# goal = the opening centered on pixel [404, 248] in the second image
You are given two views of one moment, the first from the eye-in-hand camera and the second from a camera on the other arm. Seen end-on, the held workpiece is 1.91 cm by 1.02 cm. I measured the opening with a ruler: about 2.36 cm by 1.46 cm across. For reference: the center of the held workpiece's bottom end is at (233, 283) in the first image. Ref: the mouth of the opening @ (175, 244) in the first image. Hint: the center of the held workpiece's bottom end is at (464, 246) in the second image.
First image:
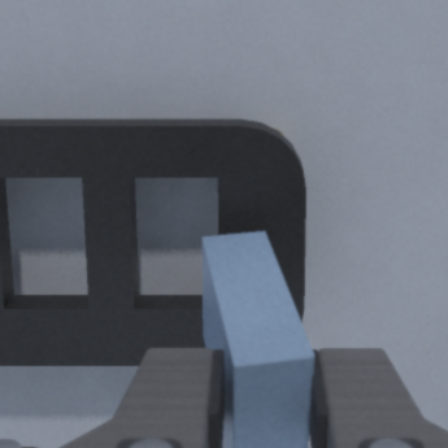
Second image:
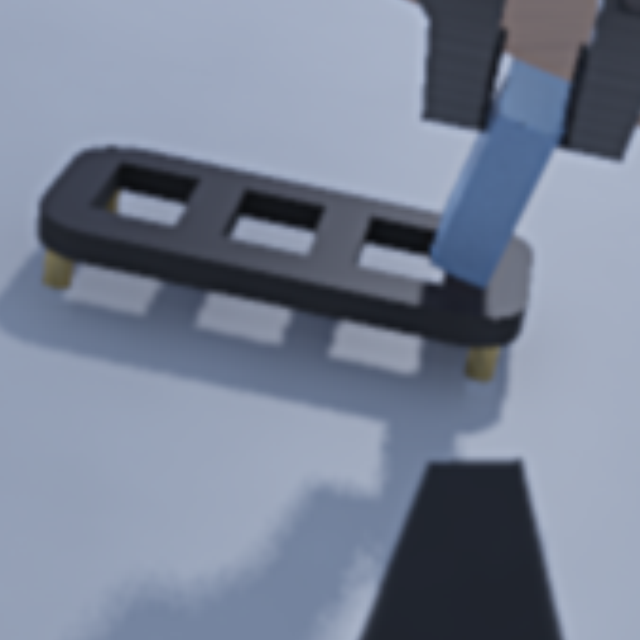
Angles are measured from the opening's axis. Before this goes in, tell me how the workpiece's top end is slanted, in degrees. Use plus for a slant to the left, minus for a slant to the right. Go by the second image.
-11°

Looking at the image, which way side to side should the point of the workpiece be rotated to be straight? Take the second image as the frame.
Right

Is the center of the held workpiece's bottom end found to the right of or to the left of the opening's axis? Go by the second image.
Right

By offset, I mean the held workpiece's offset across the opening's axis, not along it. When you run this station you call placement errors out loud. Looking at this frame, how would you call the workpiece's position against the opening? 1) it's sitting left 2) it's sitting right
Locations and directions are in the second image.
2

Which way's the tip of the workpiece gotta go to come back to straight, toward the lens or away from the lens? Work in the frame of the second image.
Toward

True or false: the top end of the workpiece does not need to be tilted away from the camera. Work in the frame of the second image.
False

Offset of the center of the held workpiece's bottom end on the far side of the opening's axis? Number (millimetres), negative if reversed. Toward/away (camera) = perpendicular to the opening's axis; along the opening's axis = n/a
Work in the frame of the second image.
-5.1

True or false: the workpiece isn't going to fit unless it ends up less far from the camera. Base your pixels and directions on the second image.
False

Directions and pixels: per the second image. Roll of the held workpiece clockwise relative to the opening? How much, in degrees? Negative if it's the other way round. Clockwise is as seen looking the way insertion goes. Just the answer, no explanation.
0
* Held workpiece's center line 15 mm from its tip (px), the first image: (250, 343)
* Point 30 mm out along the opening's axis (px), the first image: (151, 331)
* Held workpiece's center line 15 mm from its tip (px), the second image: (499, 174)
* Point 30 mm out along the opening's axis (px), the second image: (439, 76)
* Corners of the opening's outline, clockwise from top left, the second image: (370, 215), (452, 232), (440, 283), (354, 264)
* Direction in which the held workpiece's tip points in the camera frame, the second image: [-0.33, 0.69, 0.65]
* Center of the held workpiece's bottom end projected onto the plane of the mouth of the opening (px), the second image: (459, 271)
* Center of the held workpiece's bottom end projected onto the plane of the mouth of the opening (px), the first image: (233, 272)

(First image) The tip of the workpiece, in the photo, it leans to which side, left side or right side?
left

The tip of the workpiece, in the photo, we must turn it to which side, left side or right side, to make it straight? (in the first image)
right
